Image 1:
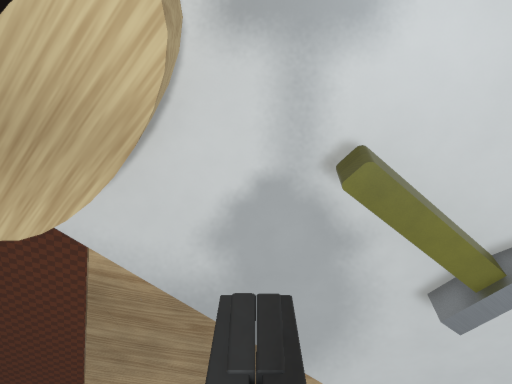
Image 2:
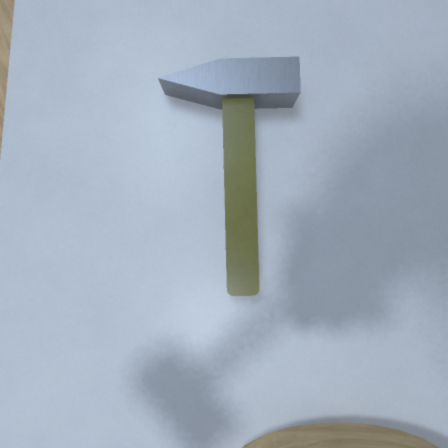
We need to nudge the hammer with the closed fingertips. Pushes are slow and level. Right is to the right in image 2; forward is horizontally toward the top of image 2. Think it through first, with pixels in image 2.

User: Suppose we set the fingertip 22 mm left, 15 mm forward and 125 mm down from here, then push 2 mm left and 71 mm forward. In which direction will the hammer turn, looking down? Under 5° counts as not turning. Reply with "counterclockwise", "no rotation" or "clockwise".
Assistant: Center of mass: (241, 94)
Path: (248, 342) to (246, 256)
The line of the push goes through the center of mass.
That leaves almost no lever to turn it.
Answer: no rotation
